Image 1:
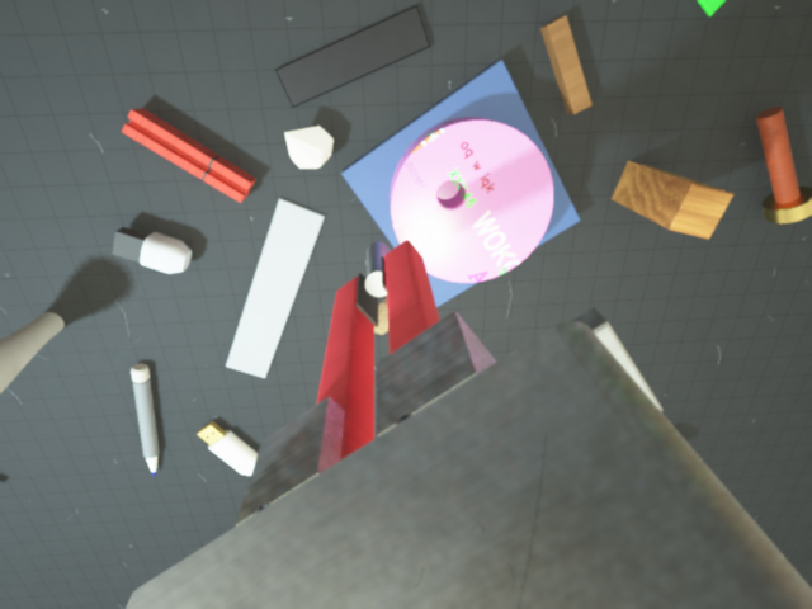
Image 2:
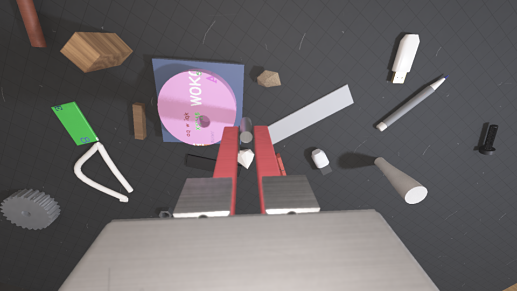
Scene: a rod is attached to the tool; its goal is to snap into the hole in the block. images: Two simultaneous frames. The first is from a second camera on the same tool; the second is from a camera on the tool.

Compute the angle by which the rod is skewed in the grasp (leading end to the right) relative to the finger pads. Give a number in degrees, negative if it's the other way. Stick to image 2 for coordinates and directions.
0

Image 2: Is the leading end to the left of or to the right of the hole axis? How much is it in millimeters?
41.8 mm right

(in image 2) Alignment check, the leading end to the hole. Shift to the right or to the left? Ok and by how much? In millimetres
41.8 mm left
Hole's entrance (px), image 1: (451, 194)
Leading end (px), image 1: (378, 252)
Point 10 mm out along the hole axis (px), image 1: (455, 200)
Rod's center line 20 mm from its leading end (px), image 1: (378, 268)
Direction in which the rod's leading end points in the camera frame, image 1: [-0.06, -0.45, 0.89]
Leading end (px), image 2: (245, 122)
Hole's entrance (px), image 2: (203, 121)
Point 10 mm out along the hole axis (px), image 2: (201, 125)
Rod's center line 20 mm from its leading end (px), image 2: (246, 129)
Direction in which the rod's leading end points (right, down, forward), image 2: [-0.06, -0.45, 0.89]
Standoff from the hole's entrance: 2.7 mm
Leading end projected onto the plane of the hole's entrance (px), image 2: (245, 121)
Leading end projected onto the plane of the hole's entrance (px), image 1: (378, 250)
